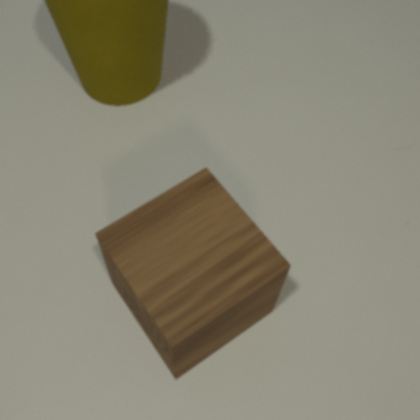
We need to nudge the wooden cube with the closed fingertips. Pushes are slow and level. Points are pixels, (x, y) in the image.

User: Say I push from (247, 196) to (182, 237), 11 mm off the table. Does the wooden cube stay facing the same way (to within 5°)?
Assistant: No
